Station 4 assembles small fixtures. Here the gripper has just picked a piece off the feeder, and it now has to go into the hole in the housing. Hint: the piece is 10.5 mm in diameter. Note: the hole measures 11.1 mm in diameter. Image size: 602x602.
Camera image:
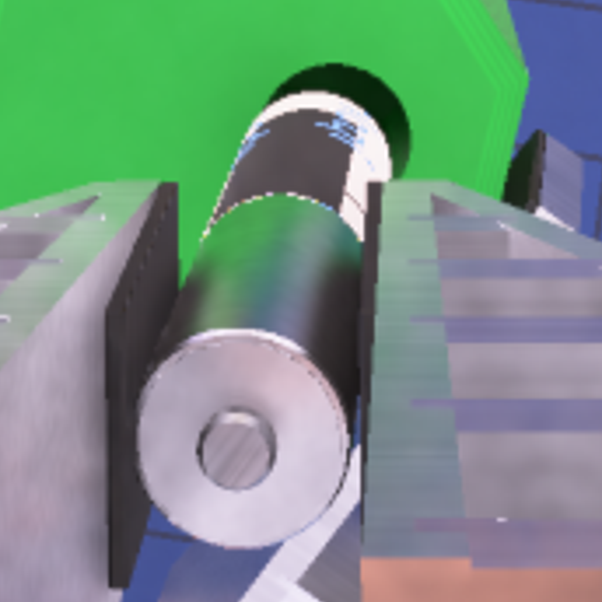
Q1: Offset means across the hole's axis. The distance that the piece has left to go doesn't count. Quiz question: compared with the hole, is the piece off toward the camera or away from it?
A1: Away from it
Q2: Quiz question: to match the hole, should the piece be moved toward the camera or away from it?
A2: Toward it
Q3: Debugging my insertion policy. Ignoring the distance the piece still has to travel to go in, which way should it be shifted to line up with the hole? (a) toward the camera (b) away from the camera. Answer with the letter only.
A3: a
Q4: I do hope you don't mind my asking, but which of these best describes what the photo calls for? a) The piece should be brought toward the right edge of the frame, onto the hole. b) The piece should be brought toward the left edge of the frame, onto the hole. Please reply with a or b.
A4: a
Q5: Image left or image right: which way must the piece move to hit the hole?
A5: Image right
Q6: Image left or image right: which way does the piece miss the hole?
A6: Image left
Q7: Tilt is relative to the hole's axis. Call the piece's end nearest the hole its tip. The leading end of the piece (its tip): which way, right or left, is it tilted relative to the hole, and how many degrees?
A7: Right, 2°
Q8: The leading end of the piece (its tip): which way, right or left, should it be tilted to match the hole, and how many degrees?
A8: Left, 2°
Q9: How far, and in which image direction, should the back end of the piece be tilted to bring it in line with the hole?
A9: 2° to the right
